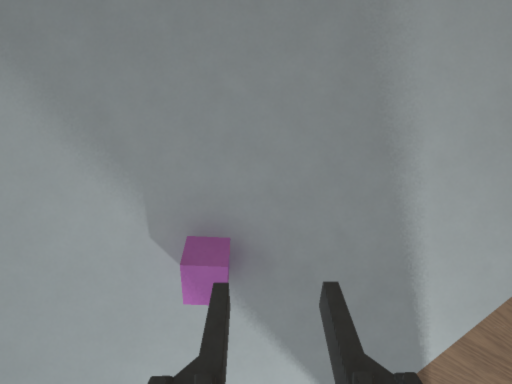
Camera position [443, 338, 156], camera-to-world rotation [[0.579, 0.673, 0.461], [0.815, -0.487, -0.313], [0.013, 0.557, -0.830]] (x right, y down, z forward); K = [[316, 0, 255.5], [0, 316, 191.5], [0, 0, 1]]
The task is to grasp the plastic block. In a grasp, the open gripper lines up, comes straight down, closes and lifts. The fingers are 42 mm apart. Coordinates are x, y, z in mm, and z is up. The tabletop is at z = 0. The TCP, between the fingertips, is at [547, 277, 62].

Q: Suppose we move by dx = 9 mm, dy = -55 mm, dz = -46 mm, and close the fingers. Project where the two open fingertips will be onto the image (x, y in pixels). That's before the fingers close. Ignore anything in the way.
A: [175, 276] and [239, 275]

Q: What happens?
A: It's held firmly, and lifts cleanly.

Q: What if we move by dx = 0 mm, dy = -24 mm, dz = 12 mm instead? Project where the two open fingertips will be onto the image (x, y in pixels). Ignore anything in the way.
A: [186, 337] and [279, 336]

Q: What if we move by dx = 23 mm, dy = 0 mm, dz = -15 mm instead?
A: [257, 293] and [336, 292]
